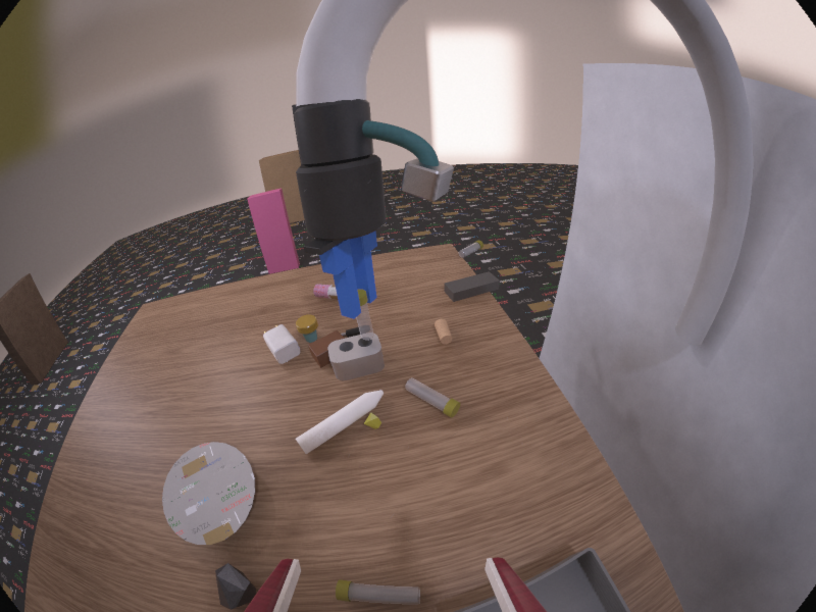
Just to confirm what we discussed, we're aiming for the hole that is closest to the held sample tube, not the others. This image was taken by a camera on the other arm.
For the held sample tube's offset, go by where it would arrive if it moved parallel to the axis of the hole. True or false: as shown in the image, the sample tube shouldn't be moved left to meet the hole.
False
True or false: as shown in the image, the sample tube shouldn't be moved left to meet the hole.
False
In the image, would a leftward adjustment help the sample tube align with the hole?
Yes
